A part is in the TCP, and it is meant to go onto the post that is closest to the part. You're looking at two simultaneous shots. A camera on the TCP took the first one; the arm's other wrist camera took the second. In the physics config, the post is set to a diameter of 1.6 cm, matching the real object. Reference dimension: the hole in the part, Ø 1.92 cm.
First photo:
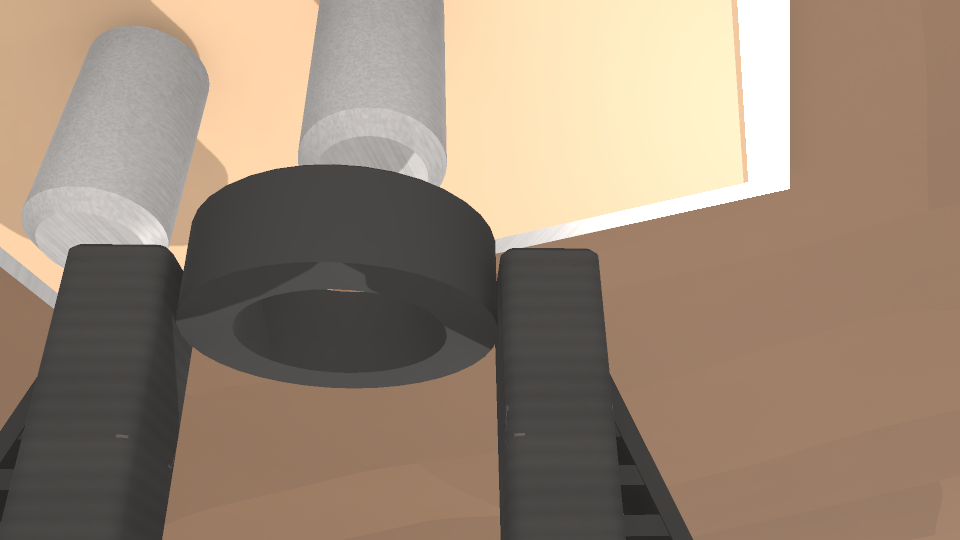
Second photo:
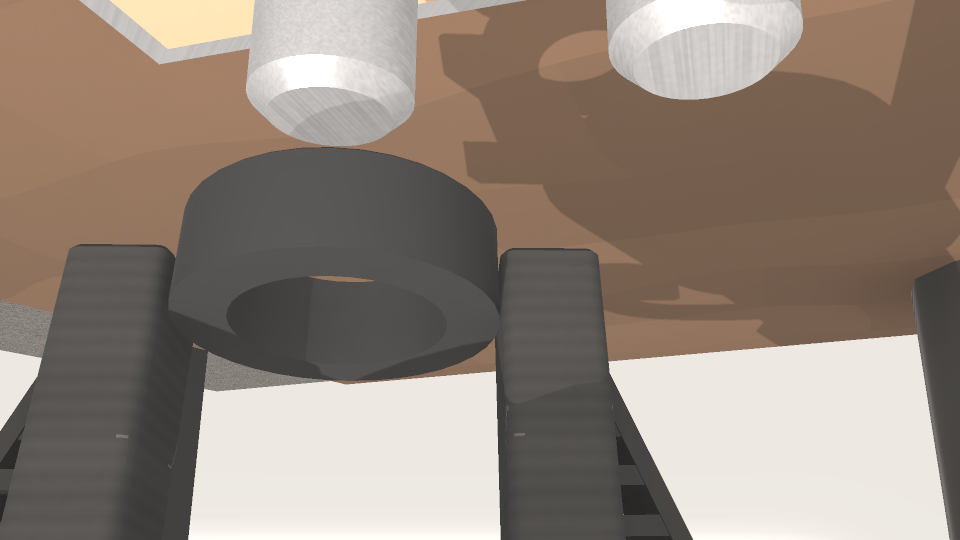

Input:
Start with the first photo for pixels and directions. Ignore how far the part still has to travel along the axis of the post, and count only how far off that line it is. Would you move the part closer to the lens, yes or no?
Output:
No
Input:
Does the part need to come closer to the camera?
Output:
No.
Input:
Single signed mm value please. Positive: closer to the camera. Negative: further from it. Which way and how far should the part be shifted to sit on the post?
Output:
-1.6
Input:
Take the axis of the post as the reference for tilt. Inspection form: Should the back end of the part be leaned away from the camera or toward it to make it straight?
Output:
The back end should be leaned 10° toward the camera.
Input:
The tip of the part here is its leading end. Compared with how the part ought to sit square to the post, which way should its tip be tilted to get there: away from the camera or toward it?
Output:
Away from the camera
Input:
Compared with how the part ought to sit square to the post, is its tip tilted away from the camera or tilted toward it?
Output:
Toward it
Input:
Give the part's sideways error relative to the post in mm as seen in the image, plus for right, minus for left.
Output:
-2.0 mm
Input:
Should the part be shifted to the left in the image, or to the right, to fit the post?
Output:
It should be shifted to the right.
